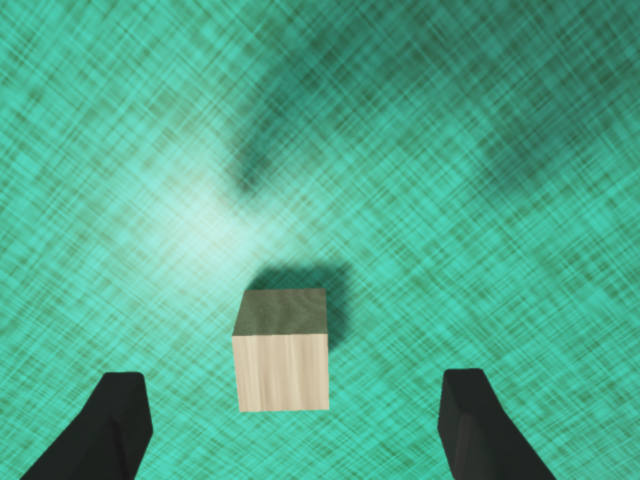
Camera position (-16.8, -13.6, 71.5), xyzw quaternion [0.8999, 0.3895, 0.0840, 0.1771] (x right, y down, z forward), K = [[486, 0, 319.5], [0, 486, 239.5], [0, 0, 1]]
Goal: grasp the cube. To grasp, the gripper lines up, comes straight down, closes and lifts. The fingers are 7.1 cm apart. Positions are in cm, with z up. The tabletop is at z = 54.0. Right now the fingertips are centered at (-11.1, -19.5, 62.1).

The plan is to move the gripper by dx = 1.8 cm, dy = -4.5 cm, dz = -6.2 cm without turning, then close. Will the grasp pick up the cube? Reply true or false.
true
